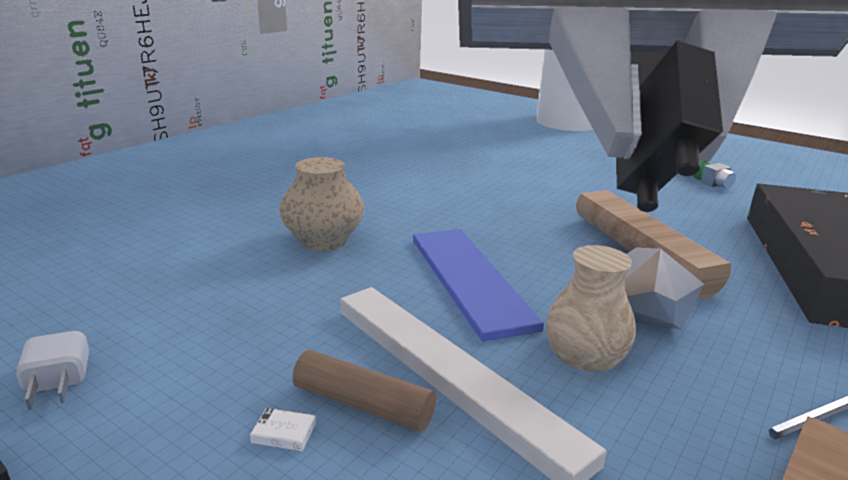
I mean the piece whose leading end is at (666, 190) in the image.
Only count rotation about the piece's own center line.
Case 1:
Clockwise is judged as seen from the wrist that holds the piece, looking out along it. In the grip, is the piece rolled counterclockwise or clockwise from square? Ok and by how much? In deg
counterclockwise, 17°

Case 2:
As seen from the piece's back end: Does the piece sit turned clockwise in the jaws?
no

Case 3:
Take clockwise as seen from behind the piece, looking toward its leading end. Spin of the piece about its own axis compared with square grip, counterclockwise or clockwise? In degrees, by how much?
counterclockwise, 17°
